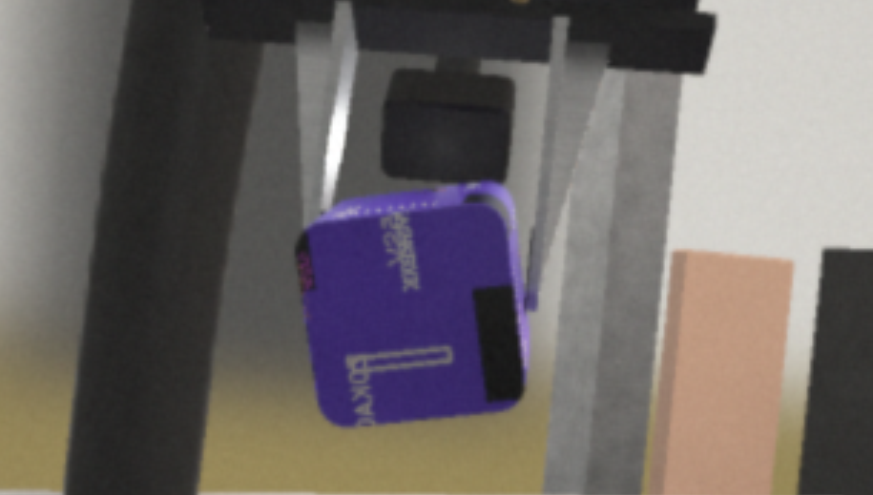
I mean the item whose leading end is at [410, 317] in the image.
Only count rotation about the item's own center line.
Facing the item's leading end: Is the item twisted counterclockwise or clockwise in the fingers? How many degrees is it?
Counterclockwise, 12 deg
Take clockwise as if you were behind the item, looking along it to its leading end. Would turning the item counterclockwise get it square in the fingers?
Yes
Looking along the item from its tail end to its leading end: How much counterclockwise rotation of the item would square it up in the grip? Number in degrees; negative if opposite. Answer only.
+12
